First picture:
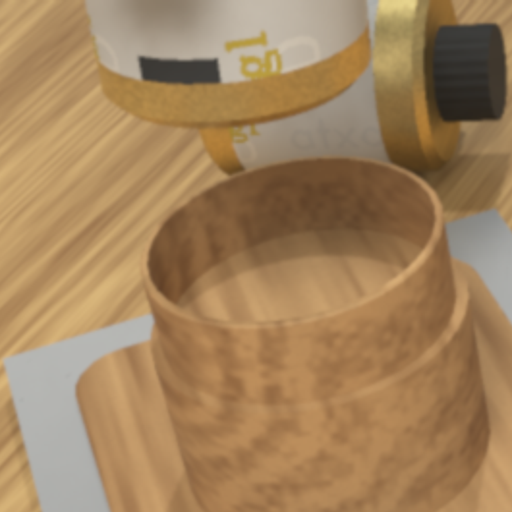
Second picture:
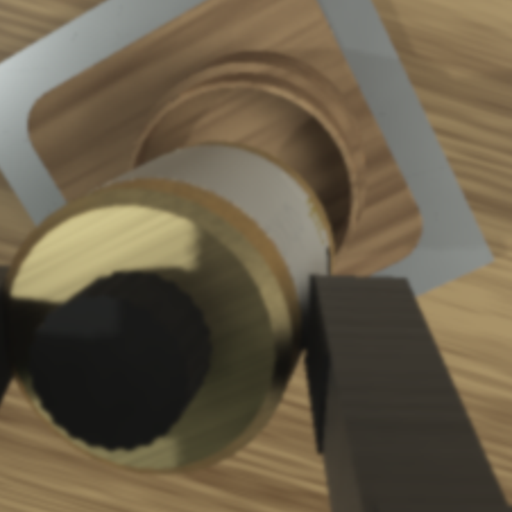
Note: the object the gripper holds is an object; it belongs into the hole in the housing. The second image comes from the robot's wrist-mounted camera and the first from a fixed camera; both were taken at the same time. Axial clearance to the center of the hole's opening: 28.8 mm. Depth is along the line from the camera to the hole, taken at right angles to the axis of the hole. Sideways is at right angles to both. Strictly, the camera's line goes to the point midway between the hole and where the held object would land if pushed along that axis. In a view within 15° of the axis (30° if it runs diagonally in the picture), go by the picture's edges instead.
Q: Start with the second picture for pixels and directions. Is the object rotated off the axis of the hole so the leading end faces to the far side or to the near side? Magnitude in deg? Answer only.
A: 0°

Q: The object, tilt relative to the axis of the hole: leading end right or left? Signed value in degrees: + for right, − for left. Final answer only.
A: 7

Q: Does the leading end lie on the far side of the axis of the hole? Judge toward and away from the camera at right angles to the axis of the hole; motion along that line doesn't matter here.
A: Yes

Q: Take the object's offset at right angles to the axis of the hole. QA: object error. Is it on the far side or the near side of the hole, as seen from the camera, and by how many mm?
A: Far side, 2.4 mm

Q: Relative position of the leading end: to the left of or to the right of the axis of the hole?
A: Right
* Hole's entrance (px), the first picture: (290, 235)
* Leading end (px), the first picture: (238, 78)
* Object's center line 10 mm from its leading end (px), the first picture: (229, 15)
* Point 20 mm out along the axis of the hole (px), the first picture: (265, 127)
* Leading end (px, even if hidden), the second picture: (224, 252)
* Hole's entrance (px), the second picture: (240, 200)
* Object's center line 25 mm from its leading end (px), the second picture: (189, 289)
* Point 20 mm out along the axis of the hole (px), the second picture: (229, 225)
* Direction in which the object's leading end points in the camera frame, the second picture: [0.19, -0.31, 0.93]
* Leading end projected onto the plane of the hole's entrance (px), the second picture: (240, 212)
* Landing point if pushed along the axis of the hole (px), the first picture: (275, 235)

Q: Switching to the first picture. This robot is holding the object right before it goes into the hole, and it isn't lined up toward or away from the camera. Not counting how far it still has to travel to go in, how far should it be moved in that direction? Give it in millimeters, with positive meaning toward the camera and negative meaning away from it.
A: +0.9 mm

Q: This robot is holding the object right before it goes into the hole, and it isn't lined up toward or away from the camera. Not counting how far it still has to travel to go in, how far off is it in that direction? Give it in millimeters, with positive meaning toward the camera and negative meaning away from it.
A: -0.9 mm
